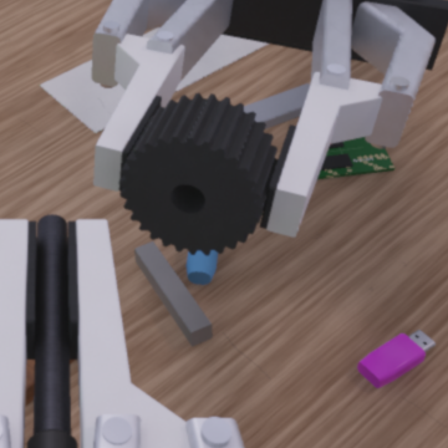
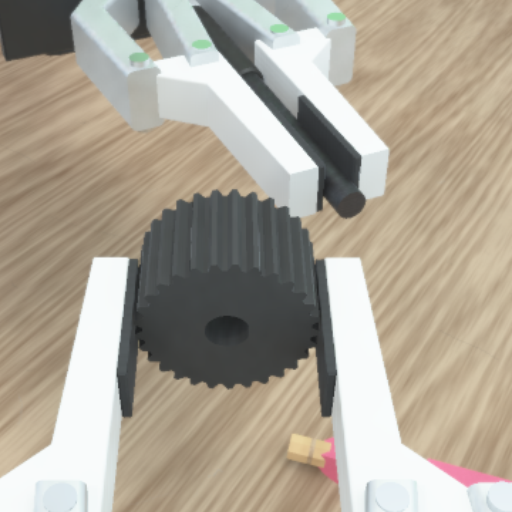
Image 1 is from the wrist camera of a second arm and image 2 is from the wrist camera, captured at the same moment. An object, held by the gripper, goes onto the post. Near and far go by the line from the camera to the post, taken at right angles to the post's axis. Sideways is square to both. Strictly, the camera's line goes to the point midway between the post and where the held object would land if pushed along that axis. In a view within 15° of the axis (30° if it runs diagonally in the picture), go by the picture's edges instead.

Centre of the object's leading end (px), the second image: [227, 255]
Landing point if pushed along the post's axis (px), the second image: [214, 235]

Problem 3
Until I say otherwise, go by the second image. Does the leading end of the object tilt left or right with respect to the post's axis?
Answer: Right

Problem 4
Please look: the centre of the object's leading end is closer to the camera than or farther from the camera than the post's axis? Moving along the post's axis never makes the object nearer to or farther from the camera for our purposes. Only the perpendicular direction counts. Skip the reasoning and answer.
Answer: Closer

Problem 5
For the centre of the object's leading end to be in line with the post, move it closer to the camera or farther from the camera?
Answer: Farther
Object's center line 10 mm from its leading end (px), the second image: [227, 295]
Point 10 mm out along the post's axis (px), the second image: [377, 235]
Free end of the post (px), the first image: [52, 225]
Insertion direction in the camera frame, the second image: [-0.39, -0.60, 0.70]
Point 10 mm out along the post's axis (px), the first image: [52, 193]

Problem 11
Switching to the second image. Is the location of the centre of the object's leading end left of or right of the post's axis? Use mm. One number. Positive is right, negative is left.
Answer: -24

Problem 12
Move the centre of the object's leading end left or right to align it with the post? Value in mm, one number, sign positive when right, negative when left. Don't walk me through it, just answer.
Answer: +24
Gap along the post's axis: 6 mm
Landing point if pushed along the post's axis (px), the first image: [191, 218]
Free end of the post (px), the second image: [351, 205]
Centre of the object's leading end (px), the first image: [187, 199]

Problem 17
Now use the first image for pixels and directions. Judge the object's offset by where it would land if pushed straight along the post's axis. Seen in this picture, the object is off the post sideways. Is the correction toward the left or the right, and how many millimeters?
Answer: Toward the left, 29 mm

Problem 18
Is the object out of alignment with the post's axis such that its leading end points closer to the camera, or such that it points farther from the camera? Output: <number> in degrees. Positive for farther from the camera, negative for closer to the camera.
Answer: -6
